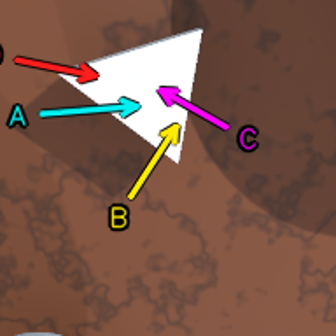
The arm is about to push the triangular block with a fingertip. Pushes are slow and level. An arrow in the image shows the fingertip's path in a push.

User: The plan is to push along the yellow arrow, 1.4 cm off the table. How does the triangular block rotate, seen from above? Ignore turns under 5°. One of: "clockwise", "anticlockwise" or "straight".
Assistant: anticlockwise

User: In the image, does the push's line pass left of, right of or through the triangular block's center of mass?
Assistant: Right of it

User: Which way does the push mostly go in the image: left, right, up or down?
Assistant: up

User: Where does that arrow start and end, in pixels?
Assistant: From [130, 196] to [176, 126]
